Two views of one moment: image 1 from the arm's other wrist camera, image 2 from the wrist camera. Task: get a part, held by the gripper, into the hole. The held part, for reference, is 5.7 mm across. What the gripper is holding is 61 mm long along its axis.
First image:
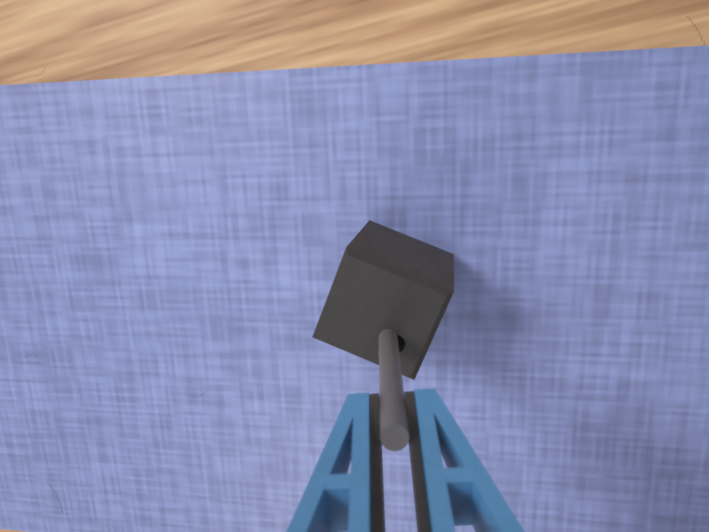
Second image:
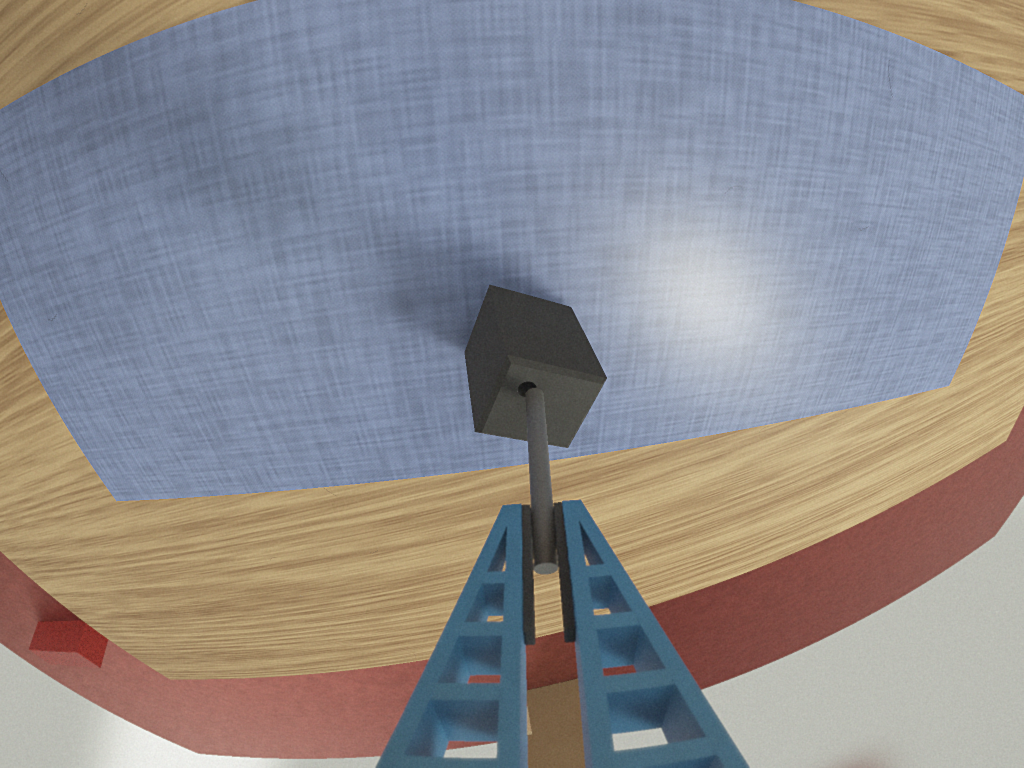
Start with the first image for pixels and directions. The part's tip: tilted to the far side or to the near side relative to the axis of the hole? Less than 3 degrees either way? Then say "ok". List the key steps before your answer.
If it were straight, the part would be seen about 23° from end-on
It's seen about 19° from end-on
Its rear end leans 23 - 19 = 4° to the near side, so its tip points to the far side
=> Far side
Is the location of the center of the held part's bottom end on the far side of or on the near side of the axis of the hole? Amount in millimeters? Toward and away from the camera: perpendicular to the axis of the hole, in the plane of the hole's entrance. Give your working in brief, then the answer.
The first image: tip at (387, 338), hole at (395, 343)
The second image: tip at (534, 394), hole at (527, 389)
Let g be the gap along the axis, d the offset away from the first image's camera, and s the offset to the right in the first image
s ≈ -2.7 mm
In the first image it looks -1.1 mm out along the axis: 0.39 g + 0.92 d + 0.02 s = -1.1
In the second image it looks 2.3 mm out along the axis: 0.63 g - 0.7 d - 0.35 s = 2.3
Solving: g = 0.6 mm, d = -1.4 mm
=> 1.4 mm to the near side
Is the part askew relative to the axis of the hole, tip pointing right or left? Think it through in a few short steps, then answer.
Tip at (387, 338)
50 mm back along its center line: (393, 413)
If it were straight, that would be at (362, 423)
The difference has a component of 26.7 px right
At about 4.69 px/mm, that's 26.7 / 4.69 = 5.7 mm
Its rear end leans asin(5.7 / 50) = 7° that way, so its tip points left
=> Left
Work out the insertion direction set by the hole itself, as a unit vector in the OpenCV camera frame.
[0.16, -0.24, 0.96]
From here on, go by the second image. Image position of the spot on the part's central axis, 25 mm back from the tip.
(538, 454)
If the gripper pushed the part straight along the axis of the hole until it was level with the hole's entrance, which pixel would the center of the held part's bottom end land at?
(534, 393)
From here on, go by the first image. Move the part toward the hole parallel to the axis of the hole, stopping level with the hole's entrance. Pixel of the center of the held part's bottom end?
(388, 337)
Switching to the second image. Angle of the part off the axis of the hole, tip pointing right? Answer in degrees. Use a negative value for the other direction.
+8
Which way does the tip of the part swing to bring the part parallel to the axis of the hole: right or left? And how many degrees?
8 degrees left
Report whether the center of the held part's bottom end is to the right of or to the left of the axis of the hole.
Right
